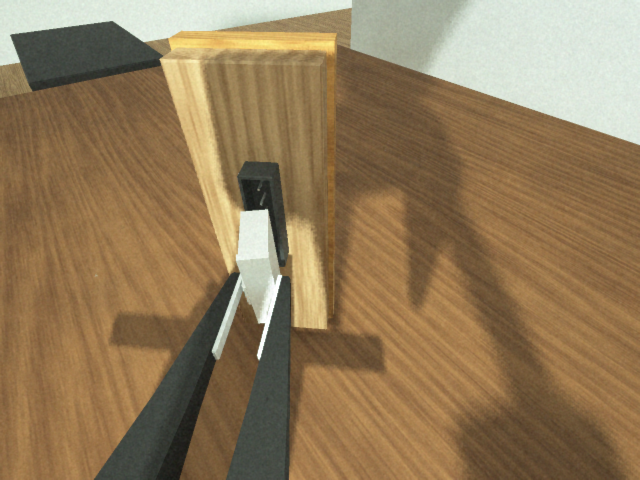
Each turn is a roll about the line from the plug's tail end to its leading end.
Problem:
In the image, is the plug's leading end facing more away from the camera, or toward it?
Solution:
Away
